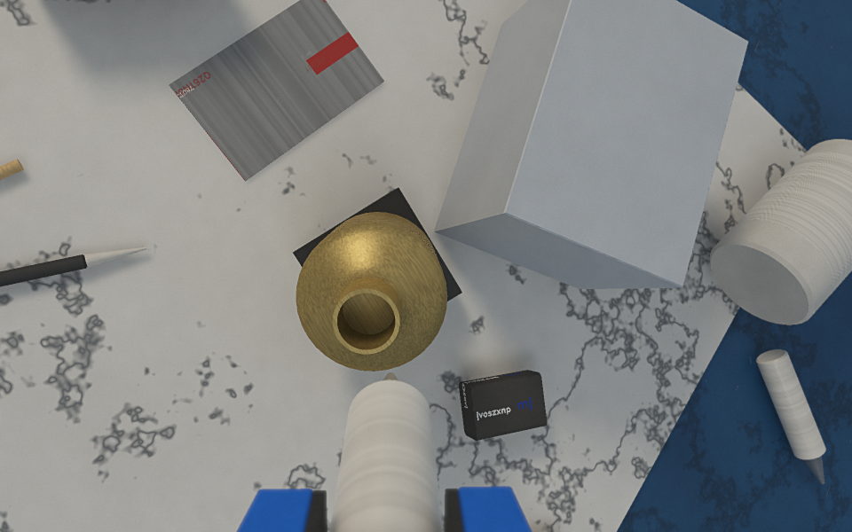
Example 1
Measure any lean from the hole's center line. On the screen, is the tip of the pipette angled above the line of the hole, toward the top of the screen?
Yes

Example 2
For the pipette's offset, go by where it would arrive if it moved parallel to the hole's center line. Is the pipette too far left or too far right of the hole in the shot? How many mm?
Right, 9.0 mm

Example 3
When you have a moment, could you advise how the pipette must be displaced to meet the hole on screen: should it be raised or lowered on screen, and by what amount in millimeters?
Raised, 0.7 mm
